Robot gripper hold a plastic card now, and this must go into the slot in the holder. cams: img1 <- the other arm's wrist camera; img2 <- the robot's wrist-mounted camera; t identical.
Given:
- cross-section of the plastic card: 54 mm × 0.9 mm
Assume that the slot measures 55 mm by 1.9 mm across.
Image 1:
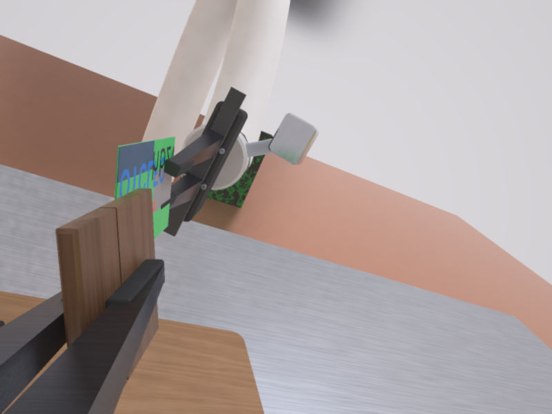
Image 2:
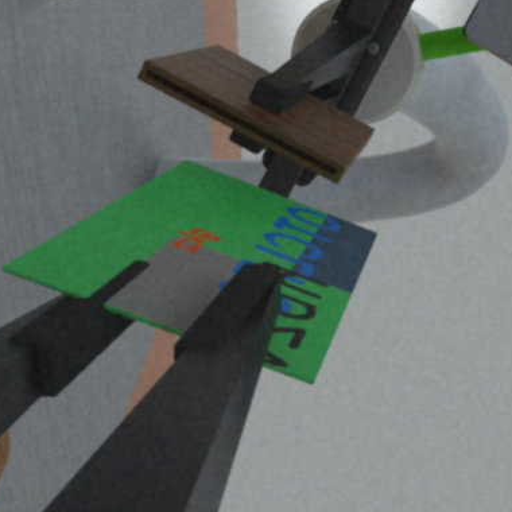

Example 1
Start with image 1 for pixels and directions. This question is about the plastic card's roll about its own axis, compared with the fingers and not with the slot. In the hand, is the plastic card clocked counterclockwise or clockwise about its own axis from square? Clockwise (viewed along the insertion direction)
clockwise

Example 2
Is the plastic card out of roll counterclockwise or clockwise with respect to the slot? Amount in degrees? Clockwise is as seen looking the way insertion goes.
counterclockwise, 7 degrees

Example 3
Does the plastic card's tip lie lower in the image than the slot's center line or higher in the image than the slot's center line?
higher

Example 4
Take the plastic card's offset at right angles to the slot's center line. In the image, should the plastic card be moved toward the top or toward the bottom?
Bottom

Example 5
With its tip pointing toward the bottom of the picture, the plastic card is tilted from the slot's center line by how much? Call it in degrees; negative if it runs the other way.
0
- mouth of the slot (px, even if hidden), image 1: (148, 260)
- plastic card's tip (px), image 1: (114, 215)
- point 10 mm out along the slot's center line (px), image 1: (155, 252)
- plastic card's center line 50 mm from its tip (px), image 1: (152, 192)
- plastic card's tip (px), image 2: (283, 197)
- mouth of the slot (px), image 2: (242, 123)
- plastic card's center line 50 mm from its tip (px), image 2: (226, 257)
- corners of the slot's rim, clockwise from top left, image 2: (150, 70), (335, 168), (332, 174), (147, 76)
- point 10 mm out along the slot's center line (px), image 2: (231, 129)
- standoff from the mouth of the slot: 1 mm
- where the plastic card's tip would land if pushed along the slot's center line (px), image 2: (283, 197)
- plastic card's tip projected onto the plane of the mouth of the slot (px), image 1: (113, 215)
